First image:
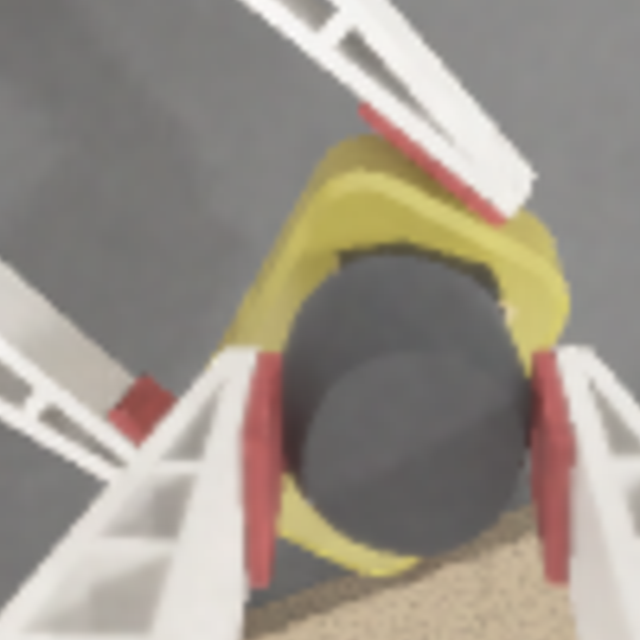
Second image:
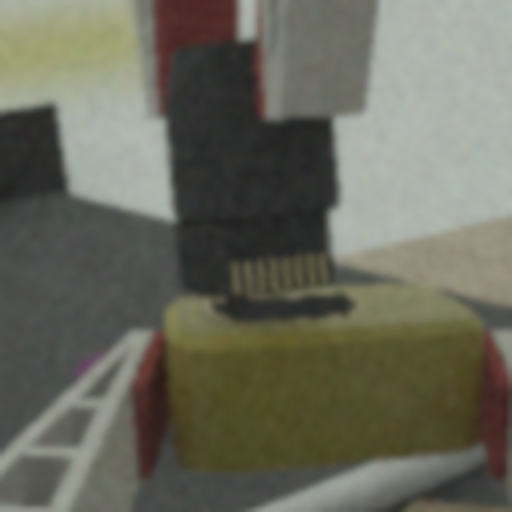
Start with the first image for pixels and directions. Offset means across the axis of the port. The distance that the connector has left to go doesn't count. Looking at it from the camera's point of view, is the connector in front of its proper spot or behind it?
front

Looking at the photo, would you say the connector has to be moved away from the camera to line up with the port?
Yes

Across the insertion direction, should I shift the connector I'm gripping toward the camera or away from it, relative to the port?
I should shift it away from the camera.

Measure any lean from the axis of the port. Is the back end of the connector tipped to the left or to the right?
right

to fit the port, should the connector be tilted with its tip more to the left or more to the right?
right

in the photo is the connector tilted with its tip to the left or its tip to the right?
left

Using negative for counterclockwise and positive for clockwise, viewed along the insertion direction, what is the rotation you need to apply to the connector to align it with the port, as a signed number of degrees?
+11°
